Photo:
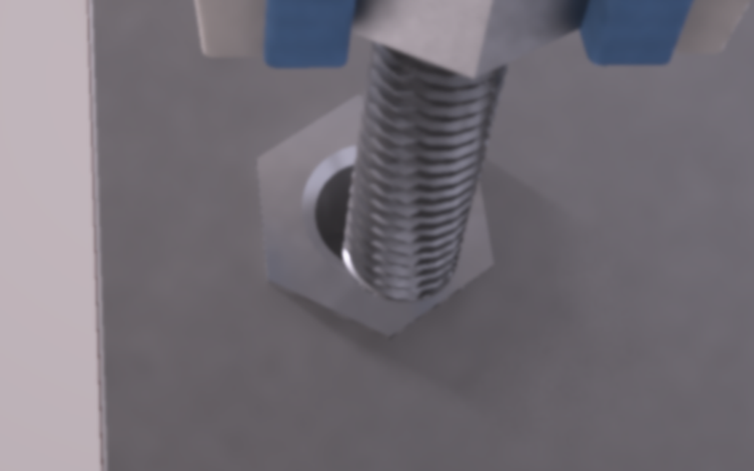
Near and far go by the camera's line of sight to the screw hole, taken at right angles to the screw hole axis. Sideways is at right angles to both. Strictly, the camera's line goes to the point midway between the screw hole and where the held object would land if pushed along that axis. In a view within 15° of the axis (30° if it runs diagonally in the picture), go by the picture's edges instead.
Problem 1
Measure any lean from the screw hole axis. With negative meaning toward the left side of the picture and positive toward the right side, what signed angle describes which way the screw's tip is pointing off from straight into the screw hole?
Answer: +6.1°
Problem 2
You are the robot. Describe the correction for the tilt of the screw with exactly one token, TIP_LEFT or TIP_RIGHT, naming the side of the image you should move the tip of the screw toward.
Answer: TIP_LEFT
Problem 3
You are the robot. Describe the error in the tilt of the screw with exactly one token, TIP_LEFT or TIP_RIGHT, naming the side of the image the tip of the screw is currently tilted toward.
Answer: TIP_RIGHT
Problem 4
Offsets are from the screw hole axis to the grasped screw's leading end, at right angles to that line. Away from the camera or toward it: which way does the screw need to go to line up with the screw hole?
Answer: away
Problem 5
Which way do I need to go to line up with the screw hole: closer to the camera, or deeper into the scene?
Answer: Deeper into the scene.
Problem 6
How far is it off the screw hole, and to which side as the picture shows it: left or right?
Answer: 3.6 mm to the right
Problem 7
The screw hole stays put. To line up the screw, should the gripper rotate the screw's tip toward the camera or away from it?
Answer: Rotate the tip 16.5° away from the camera.
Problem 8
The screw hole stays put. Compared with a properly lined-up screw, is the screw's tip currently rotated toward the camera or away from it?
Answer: The tip is rotated 16.5° toward the camera.
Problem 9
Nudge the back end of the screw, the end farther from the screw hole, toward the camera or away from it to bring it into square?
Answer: Toward the camera
